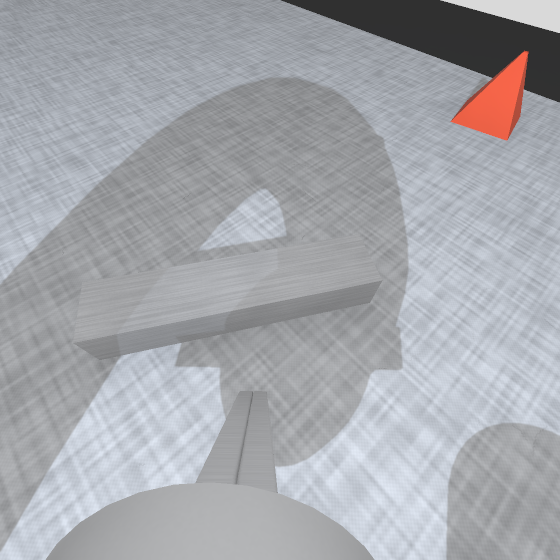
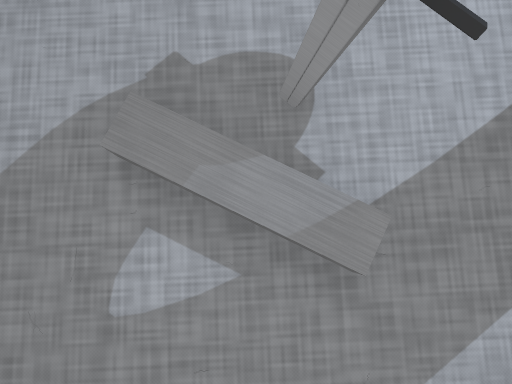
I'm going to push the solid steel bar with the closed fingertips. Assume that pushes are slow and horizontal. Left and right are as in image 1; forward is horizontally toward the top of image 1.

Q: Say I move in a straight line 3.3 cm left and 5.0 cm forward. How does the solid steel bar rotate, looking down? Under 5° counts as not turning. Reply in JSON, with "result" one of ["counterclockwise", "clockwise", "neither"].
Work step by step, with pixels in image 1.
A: The push goes from [253, 396] to [195, 296].
In image 1, it goes mostly up.
The center of mass is at [236, 293].
The push's line passes left of the center of mass.
Pushing up, left of the center of mass, turns it clockwise.
Answer: {"result": "clockwise"}
